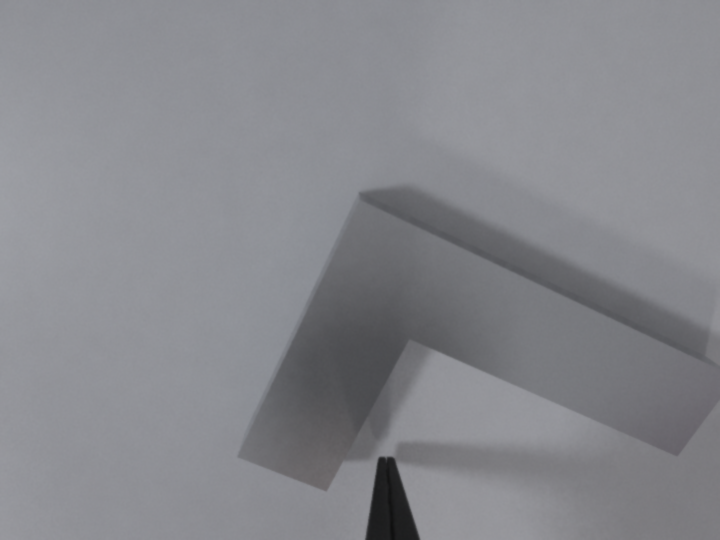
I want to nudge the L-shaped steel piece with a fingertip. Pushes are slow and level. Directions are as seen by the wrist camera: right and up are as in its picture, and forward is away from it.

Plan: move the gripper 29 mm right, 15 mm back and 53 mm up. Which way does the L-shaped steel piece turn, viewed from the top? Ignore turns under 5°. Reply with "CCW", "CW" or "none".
none
